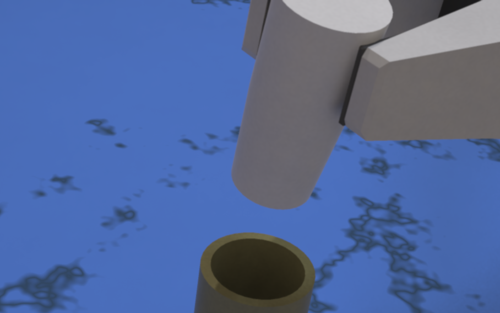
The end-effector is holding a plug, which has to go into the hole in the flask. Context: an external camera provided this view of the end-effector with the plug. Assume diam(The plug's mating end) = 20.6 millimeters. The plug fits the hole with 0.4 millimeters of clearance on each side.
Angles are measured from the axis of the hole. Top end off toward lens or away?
toward
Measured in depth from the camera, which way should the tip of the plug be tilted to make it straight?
Toward the camera
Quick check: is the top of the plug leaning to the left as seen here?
No.
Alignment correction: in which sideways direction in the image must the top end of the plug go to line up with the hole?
Left
